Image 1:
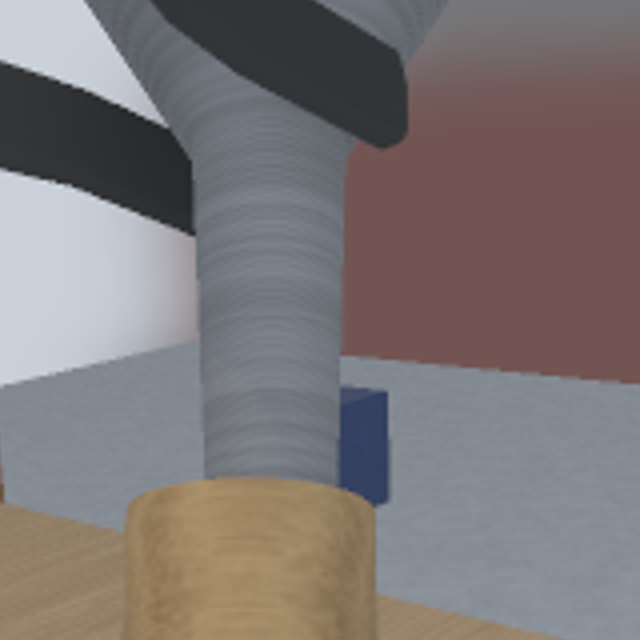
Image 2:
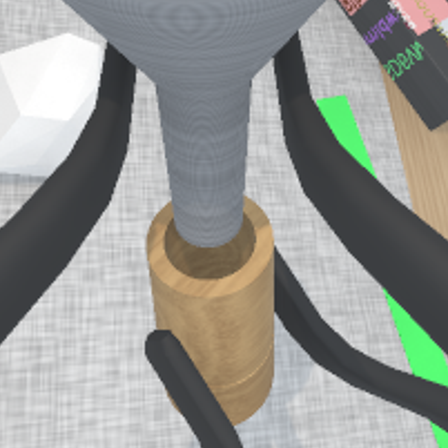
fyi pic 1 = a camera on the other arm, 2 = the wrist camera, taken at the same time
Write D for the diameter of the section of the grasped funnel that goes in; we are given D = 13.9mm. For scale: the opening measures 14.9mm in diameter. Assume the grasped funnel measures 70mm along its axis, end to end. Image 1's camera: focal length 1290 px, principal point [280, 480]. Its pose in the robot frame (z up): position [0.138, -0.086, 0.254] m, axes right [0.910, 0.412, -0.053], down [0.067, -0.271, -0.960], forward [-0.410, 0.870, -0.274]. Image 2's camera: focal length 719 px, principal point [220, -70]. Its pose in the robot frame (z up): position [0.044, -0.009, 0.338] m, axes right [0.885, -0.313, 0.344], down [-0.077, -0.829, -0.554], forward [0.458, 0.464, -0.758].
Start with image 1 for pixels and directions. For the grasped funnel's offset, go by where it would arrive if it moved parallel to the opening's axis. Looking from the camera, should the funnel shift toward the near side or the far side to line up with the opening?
Near side

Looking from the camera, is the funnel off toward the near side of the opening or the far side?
Far side

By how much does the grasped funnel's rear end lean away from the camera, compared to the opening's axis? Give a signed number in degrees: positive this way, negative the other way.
-2

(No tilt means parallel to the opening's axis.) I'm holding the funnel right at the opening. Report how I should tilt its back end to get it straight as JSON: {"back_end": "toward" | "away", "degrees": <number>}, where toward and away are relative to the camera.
{"back_end": "away", "degrees": 2}

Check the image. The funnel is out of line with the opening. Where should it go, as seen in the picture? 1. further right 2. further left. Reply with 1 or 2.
2

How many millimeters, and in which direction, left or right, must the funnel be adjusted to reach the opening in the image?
1.7 mm, left

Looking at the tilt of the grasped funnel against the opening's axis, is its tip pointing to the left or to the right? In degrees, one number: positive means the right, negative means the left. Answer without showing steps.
1
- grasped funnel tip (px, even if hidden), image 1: [271, 497]
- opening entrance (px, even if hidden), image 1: [250, 514]
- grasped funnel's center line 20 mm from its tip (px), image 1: [269, 277]
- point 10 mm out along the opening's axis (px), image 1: [251, 401]
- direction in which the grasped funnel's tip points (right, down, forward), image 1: [0.01, 0.97, -0.26]
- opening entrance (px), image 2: [209, 238]
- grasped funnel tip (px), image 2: [208, 217]
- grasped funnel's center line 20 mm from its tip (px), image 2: [205, 128]
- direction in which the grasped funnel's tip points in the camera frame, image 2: [0.02, 0.86, 0.51]
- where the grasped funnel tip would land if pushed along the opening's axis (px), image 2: [209, 225]
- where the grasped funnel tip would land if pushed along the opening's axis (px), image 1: [271, 520]

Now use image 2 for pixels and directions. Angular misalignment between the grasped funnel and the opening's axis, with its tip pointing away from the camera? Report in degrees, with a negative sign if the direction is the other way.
2

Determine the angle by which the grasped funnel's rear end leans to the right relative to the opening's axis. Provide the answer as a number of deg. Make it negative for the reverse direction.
1

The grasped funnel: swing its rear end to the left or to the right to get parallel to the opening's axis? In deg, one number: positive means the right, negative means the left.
-1
